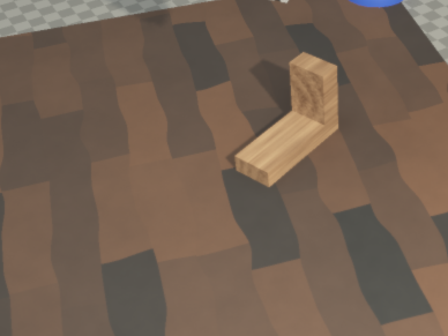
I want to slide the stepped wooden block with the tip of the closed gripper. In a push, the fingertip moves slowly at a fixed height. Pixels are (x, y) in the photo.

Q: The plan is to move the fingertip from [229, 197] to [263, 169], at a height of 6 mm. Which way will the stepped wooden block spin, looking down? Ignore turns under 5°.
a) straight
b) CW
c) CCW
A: a
